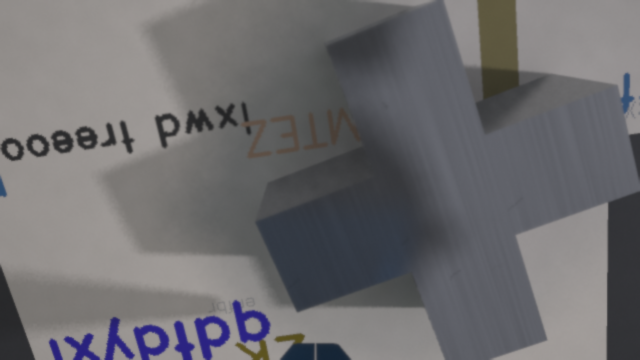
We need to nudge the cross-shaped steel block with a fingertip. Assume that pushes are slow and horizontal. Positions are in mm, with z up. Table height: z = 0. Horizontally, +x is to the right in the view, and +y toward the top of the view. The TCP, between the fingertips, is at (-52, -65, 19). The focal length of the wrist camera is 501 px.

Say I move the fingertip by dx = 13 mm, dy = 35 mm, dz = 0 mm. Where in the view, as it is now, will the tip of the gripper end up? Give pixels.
(377, 201)

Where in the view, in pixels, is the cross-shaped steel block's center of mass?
(431, 186)

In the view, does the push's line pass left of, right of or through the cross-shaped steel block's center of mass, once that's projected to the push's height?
Left of it

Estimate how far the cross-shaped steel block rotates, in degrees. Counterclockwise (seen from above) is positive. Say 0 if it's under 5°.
-22

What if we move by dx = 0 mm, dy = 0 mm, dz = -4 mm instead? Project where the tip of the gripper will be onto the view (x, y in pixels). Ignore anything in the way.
(315, 341)
